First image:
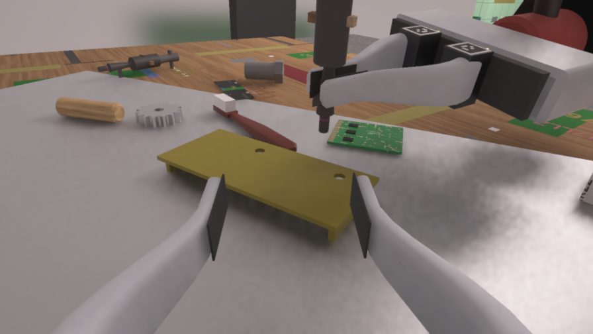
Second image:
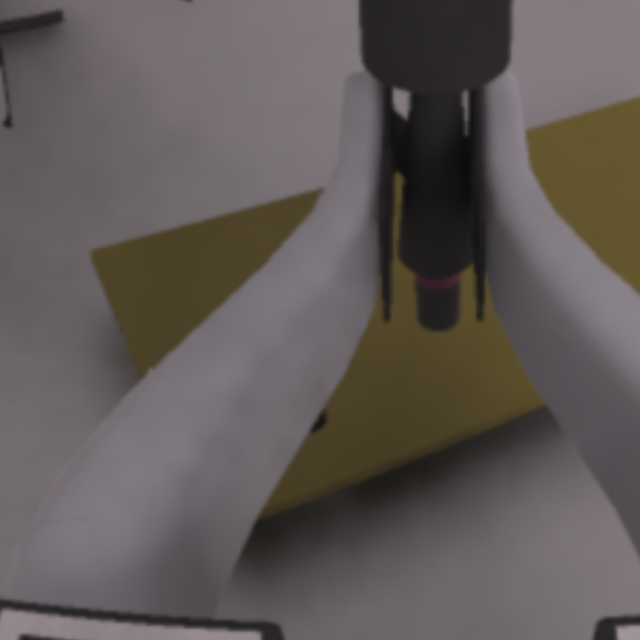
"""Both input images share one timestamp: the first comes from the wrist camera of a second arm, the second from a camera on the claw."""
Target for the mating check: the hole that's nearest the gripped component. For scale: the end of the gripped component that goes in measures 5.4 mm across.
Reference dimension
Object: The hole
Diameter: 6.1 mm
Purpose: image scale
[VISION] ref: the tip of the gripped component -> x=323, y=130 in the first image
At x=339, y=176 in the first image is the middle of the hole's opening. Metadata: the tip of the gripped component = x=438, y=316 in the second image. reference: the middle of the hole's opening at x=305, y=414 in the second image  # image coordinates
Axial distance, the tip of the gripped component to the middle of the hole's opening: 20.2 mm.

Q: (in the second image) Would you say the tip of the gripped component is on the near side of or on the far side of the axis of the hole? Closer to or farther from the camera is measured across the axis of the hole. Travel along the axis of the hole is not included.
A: Far side
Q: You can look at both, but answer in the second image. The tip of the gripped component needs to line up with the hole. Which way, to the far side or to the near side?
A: Near side
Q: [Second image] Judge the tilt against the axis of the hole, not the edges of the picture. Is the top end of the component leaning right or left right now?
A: Left
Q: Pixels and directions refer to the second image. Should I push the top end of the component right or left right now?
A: Right
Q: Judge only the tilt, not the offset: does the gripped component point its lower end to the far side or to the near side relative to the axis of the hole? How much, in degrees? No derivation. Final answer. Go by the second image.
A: Near side, 4 deg
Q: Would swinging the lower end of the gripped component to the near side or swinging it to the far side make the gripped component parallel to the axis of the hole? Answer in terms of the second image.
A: Far side
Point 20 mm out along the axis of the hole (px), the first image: x=343, y=141
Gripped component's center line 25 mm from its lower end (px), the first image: x=327, y=86
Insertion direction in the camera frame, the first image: [-0.03, 0.88, 0.48]
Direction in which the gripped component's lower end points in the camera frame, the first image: [-0.03, 0.80, 0.60]
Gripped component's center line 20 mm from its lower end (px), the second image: x=437, y=188
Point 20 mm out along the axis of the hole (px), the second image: x=311, y=319
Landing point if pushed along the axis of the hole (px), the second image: x=419, y=412
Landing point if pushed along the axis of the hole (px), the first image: x=321, y=164
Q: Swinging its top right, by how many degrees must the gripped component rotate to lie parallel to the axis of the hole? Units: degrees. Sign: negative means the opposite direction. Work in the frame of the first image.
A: -1
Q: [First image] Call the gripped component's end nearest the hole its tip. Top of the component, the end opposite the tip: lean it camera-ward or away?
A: Away
